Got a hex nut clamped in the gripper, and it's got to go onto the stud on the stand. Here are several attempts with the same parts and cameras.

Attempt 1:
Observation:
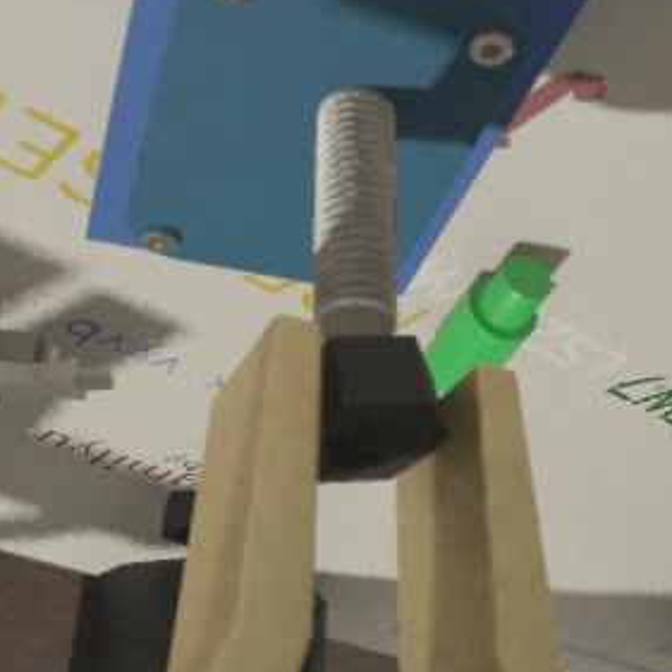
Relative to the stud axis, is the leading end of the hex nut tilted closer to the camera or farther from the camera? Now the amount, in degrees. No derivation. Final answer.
2 deg farther
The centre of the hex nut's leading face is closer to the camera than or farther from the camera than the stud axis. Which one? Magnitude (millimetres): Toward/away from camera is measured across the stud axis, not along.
0.1 mm closer
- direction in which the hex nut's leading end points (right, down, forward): [-0.19, -0.76, 0.62]

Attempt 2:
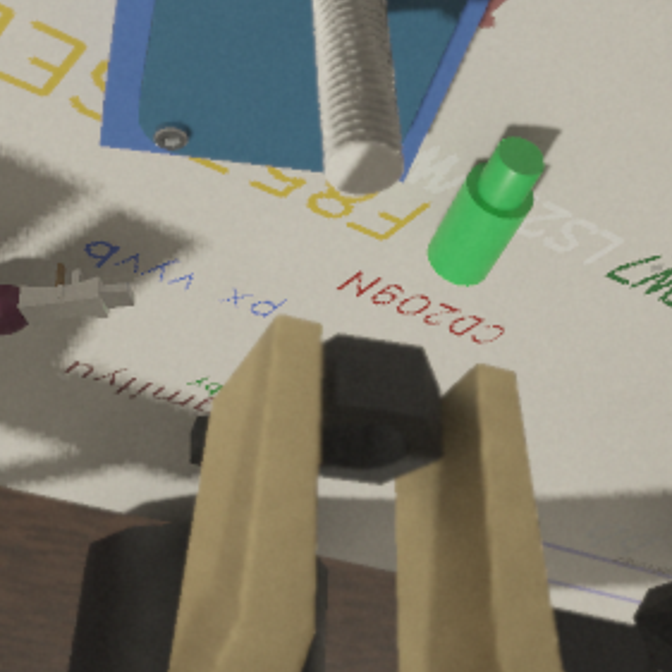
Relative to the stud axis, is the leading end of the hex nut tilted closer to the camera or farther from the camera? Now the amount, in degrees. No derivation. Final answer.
2 deg farther
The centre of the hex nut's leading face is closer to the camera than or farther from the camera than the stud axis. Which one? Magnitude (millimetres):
2.8 mm farther
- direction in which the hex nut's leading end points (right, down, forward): [0.01, -0.79, 0.62]

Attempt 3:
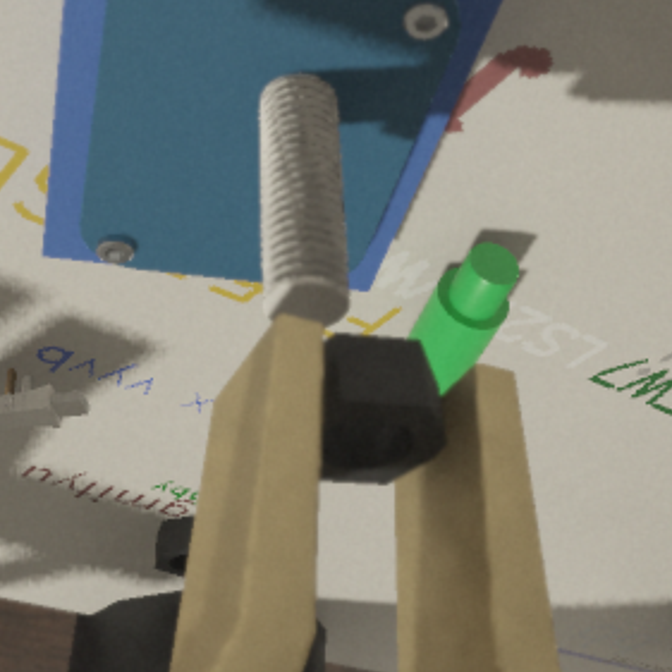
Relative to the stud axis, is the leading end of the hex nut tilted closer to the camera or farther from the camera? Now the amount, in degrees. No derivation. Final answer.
2 deg farther
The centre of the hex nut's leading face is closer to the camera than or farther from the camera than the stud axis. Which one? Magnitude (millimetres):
3.5 mm farther
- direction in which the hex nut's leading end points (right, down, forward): [-0.09, -0.75, 0.65]

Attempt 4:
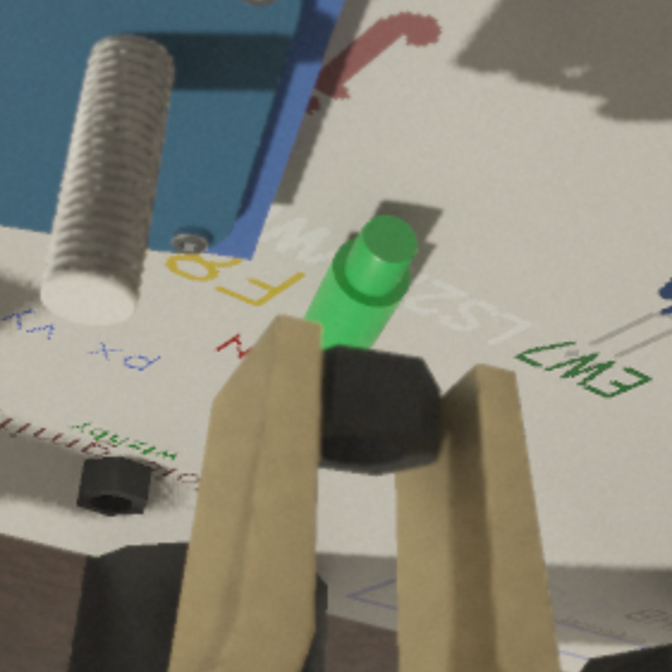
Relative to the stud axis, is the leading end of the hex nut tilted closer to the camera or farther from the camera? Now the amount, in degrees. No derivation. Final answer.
7 deg closer
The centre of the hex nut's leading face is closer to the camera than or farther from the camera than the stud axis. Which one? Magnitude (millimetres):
8.4 mm farther
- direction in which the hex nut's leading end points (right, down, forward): [0.07, -0.88, 0.47]

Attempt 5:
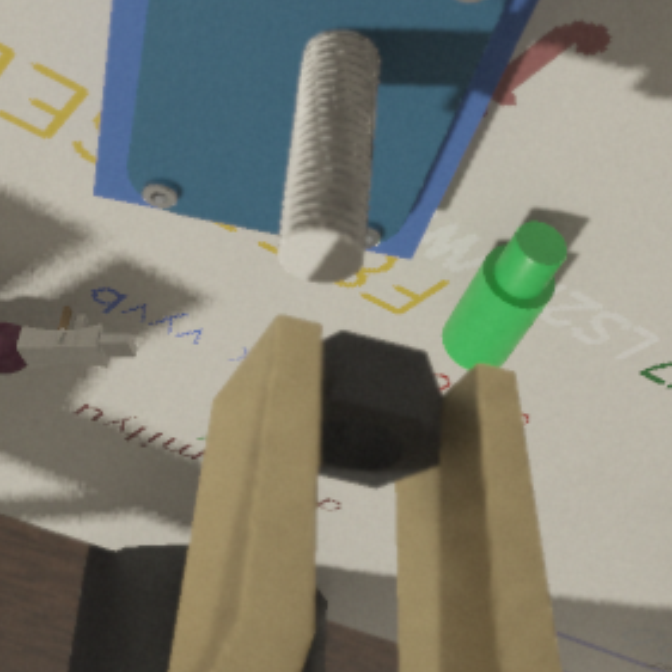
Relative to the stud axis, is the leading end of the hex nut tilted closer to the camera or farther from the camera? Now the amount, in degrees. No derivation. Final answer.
2 deg farther
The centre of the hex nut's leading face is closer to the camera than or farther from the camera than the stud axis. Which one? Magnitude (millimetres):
5.8 mm farther
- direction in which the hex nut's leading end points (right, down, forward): [0.11, -0.76, 0.64]

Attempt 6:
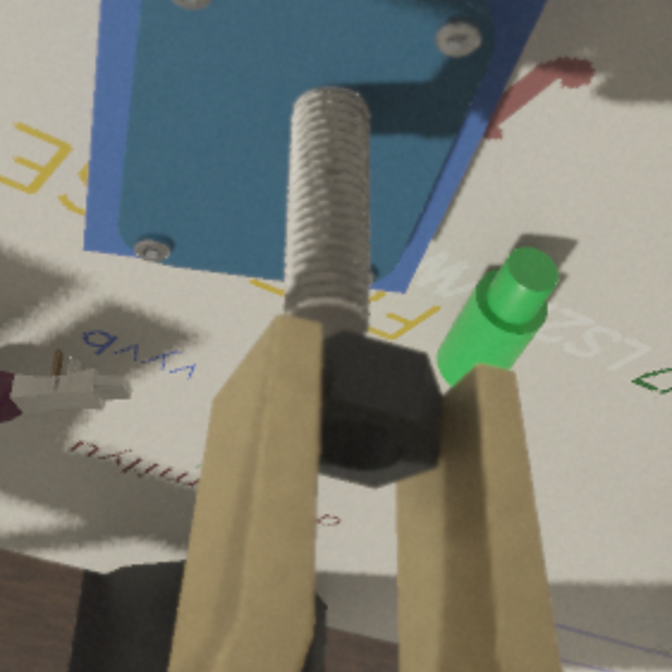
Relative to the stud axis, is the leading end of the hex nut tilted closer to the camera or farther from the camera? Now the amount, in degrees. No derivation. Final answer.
3 deg farther
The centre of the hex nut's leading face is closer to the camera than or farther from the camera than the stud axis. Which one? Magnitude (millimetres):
1.3 mm farther
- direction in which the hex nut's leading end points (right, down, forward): [0.14, -0.76, 0.64]

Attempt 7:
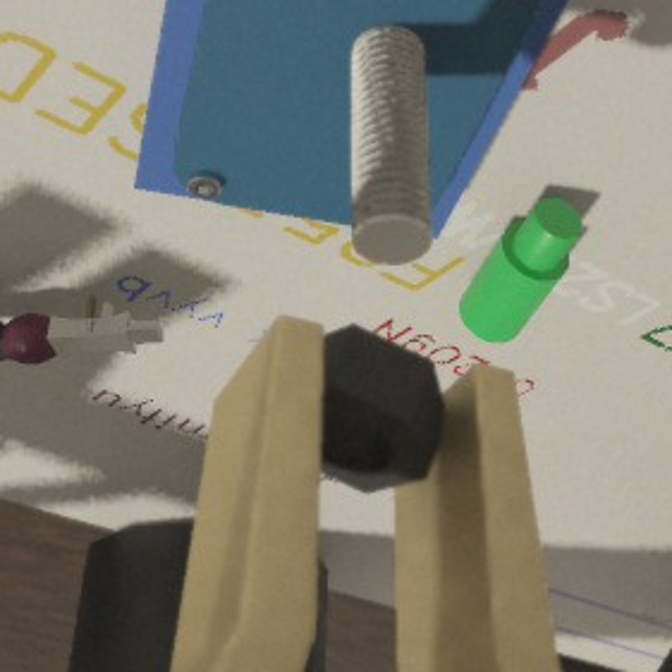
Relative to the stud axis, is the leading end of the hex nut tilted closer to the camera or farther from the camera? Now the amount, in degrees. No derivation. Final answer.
9 deg farther
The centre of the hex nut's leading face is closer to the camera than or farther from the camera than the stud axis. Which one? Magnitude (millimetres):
0.1 mm farther
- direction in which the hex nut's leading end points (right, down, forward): [0.33, -0.67, 0.67]

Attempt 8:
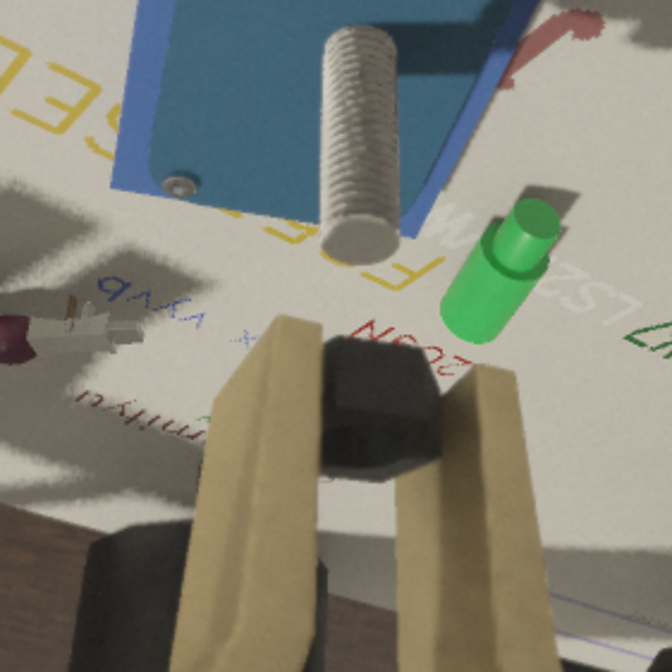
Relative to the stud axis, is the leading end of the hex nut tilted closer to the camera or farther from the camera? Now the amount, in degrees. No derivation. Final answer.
0 deg
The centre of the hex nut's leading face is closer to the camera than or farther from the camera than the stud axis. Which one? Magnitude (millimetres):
0.0 mm
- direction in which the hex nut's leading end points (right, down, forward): [0.00, -0.80, 0.60]
